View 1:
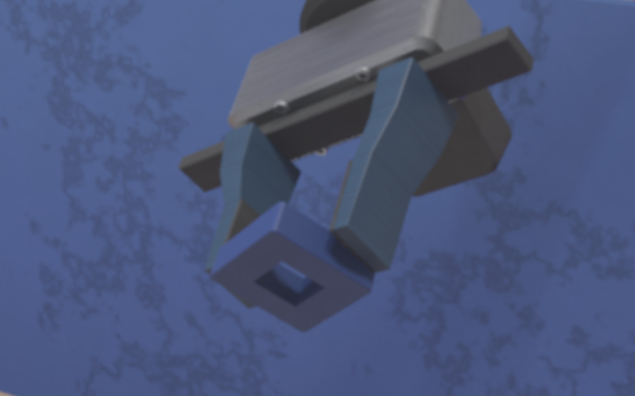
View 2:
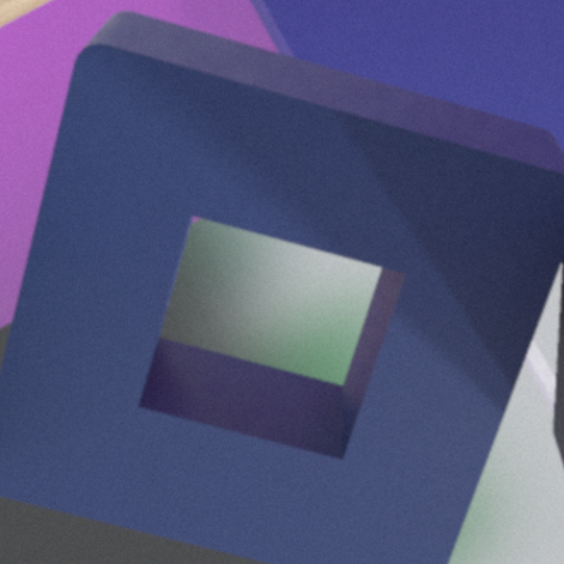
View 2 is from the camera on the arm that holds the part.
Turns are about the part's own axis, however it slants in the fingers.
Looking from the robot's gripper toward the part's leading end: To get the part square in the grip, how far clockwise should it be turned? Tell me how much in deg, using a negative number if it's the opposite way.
-16
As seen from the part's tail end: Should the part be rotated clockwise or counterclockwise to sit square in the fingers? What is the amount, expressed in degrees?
16 degrees counterclockwise
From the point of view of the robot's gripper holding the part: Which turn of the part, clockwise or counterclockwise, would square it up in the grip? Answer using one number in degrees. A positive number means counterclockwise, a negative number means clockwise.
16
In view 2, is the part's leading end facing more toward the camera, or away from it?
Away
